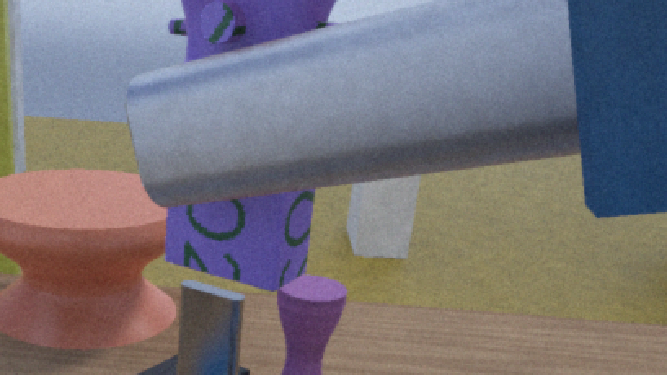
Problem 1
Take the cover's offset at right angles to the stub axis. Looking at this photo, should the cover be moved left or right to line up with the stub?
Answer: It should be moved left.
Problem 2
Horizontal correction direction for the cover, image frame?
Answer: left
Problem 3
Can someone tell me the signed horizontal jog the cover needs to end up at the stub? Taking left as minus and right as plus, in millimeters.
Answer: -3.2 mm
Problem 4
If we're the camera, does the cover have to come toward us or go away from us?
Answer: away from us
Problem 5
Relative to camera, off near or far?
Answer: Near
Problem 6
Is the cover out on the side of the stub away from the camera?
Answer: No
